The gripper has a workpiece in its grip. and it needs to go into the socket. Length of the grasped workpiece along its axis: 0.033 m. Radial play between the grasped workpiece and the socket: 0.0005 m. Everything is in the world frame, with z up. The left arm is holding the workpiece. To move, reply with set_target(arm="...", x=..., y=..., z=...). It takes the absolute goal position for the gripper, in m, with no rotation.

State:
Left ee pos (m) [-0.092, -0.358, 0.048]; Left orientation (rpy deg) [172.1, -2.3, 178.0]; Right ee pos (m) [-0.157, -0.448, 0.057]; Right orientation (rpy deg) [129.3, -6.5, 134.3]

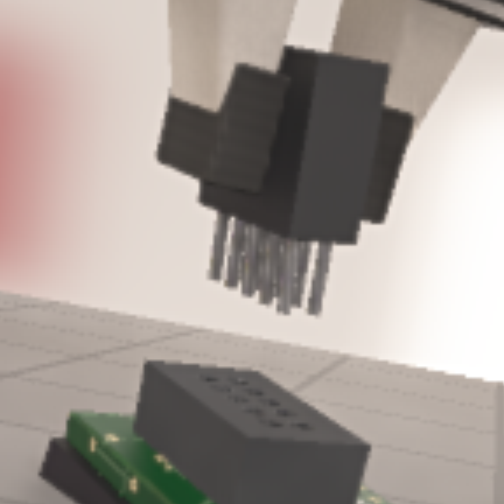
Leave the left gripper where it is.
set_target(arm="left", x=-0.092, y=-0.358, z=0.048)

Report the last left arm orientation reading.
[172.1, -2.3, 178.0]
